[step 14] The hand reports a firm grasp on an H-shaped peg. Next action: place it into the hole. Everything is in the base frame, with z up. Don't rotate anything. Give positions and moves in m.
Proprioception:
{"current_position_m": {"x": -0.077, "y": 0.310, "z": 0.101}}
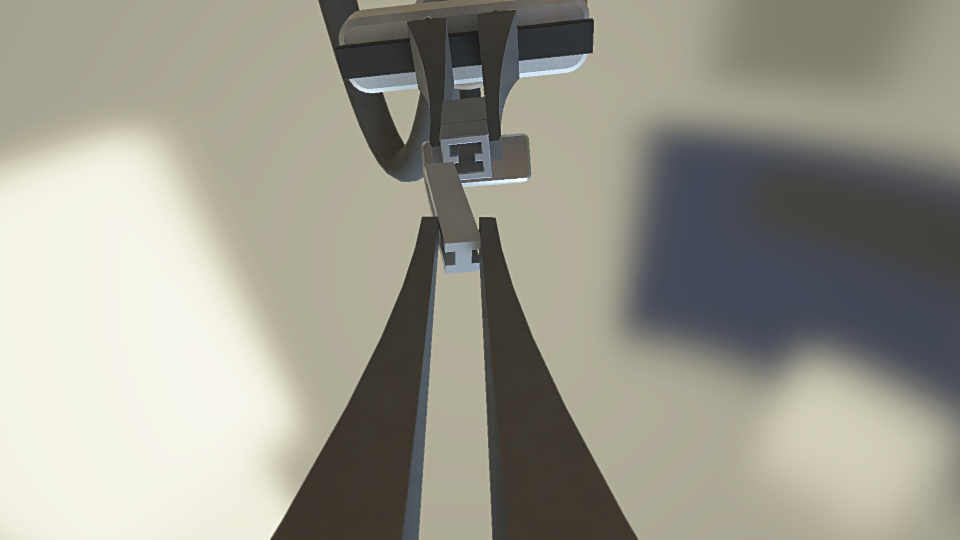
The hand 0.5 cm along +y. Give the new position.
{"x": -0.077, "y": 0.315, "z": 0.101}
